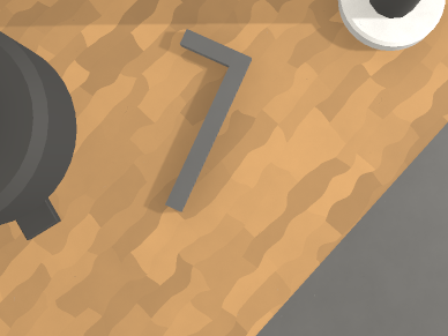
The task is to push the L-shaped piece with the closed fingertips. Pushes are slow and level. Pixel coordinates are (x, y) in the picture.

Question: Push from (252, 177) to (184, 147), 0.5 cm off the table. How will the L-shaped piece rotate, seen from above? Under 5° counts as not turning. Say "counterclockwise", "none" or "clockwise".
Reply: clockwise
